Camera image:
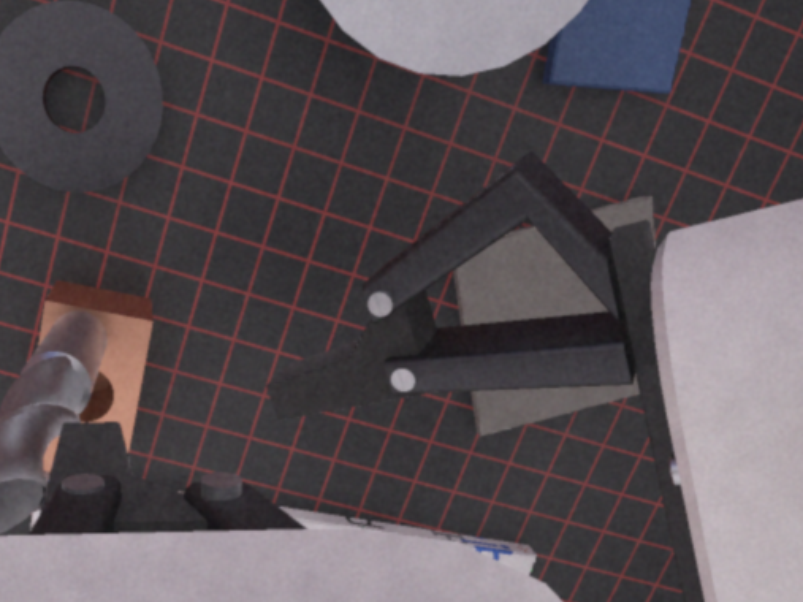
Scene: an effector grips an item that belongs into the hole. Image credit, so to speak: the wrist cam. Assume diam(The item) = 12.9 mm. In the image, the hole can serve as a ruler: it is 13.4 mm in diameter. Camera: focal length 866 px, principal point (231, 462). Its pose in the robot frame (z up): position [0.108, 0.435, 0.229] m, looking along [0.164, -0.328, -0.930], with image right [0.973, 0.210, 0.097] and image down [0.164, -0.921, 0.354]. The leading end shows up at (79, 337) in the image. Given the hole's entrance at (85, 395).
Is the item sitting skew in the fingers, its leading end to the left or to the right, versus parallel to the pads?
right
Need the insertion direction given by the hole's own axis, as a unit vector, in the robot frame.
[0.00, 0.00, -1.00]
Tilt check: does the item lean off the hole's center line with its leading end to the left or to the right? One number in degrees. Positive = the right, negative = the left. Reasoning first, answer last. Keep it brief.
Leading end at (79, 337)
50 mm back along its center line: (52, 393)
If it were straight, that would be at (60, 400)
The difference has a component of 8.0 px to the left
At about 5.78 px/mm, that's 8.0 / 5.78 = 1.4 mm
Its back end leans asin(1.4 / 50) = 2° that way, so its leading end points to the right
=> +2
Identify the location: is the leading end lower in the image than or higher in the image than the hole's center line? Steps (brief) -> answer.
Leading end at (79, 337), hole at (85, 395)
Gap along the axis ≈ 1.1 mm
Pushed straight in, it lands at (79, 336)
Its miss has a component of 58.3 px toward the top of the picture
Scale that way ≈ 4.18 px/mm
Offset = 58.3 / 4.18 = 13.9 mm
=> higher
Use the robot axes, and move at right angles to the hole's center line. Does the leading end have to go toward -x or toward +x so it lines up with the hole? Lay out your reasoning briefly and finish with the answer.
Move to the right ≈ 0.6 mm, along [0.98, 0.21, 0.00]
Move toward the bottom of the picture ≈ 14.0 mm, along [0.21, -0.98, 0.00]
x: 0.6 × 0.98 + 14.0 × 0.21 = 3.5 mm
=> +x
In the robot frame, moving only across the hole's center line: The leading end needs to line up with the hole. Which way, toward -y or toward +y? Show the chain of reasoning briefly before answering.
Move to the right ≈ 0.6 mm, along [0.98, 0.21, 0.00]
Move toward the bottom of the picture ≈ 14.0 mm, along [0.21, -0.98, 0.00]
y: 0.6 × 0.21 + 14.0 × -0.98 = -13.6 mm
=> -y
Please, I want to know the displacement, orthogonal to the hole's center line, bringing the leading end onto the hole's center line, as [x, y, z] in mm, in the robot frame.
[3.5, -13.5, 0.0]
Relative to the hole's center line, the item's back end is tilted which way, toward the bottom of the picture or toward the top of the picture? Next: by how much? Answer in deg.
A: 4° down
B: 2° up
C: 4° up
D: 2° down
B
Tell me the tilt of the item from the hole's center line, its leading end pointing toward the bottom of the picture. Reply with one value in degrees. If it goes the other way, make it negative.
+2
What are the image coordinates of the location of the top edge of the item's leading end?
(78, 315)
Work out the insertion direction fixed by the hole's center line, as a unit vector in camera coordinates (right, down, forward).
[-0.10, -0.35, 0.93]
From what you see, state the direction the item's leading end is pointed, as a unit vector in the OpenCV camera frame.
[-0.07, -0.33, 0.94]
